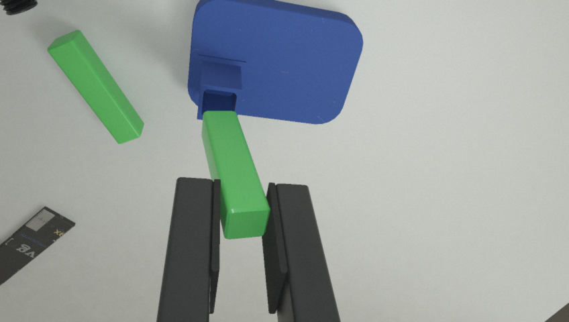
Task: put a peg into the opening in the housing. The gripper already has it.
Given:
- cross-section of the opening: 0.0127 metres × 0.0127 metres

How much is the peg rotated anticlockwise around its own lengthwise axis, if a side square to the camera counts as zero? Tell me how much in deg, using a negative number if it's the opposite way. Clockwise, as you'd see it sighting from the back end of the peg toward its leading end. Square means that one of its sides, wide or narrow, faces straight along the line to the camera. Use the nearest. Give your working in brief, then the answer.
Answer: Across its leading end, its midline runs from [204, 124] to [233, 124]
Square to the camera, that would run from [204, 127] to [232, 120]
So it's rolled about 18° clockwise
Final answer: -18
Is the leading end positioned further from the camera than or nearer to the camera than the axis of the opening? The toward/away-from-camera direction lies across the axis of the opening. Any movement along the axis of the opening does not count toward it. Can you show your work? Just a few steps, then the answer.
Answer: Leading end at [218, 124], opening at [218, 105]
Gap along the axis ≈ 12.3 mm
Pushed straight in, it lands at [219, 107]
Its miss has a component of 1.9 px further from the camera
Scale that way ≈ 2.23 px/mm
Offset = 1.9 / 2.23 = 0.9 mm
Final answer: further
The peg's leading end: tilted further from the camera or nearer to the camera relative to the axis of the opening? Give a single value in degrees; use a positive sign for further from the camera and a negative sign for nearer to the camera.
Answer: -1
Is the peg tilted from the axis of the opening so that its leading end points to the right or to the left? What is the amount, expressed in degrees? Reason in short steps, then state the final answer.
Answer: Leading end at [218, 124]
50 mm back along its center line: [247, 223]
If it were straight, that would be at [215, 222]
The difference has a component of 32.2 px to the right
At about 3.63 px/mm, that's 32.2 / 3.63 = 8.9 mm
Its back end leans asin(8.9 / 50) = 10° that way, so its leading end points to the left
Final answer: 10 degrees left
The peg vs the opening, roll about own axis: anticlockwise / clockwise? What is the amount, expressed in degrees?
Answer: 2 degrees anticlockwise
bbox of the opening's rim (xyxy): [201, 88, 237, 121]
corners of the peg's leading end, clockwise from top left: [205, 111], [234, 111], [231, 135], [203, 136]
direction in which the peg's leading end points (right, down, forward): [-0.27, -0.62, 0.73]
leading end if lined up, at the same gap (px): [218, 122]
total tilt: 10 degrees
